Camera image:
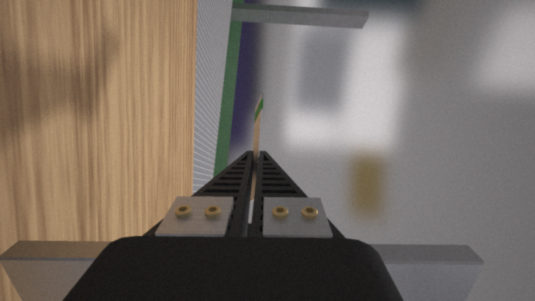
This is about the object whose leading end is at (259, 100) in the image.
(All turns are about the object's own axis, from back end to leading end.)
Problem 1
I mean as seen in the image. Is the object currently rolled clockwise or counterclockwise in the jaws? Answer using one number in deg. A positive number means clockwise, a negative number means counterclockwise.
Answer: 14.5
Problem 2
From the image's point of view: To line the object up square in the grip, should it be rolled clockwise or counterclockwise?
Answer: Counterclockwise
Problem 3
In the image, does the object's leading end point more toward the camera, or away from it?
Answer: Away
